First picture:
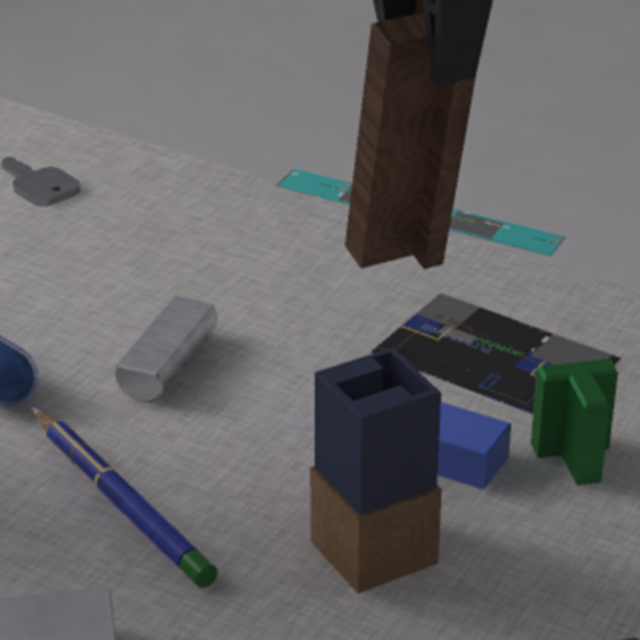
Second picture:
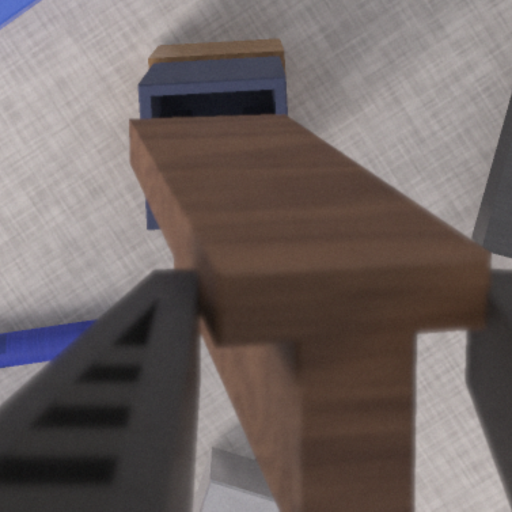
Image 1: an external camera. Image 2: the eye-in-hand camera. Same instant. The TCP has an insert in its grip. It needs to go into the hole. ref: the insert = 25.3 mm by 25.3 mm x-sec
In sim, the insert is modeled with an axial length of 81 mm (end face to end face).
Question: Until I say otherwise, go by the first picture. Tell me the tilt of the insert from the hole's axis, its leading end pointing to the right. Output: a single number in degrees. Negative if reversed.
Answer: -5
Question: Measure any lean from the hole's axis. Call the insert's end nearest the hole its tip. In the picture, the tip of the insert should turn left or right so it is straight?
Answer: right
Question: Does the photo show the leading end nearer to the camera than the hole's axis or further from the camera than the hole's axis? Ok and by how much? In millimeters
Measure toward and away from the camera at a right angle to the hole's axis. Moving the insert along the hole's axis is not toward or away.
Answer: further, 1.6 mm
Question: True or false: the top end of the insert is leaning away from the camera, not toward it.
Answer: False
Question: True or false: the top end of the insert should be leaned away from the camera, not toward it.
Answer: True
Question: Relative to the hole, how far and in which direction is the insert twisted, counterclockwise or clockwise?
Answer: It's twisted 3° clockwise.
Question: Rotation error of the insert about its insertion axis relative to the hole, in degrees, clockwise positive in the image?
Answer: +3
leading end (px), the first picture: (388, 249)
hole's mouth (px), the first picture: (377, 381)
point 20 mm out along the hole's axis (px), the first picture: (378, 329)
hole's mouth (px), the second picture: (216, 154)
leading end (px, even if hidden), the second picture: (207, 193)
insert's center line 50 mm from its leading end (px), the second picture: (277, 291)
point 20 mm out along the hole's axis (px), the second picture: (213, 174)
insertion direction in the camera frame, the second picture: [0.00, -0.07, 1.00]
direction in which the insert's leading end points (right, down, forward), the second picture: [-0.19, -0.08, 0.98]
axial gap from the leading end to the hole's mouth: 48.7 mm
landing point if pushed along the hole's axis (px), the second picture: (215, 139)
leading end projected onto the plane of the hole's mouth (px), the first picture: (385, 378)
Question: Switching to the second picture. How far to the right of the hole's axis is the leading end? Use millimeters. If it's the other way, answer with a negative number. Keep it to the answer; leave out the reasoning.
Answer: -0.1
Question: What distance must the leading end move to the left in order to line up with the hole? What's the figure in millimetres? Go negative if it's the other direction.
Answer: -0.1
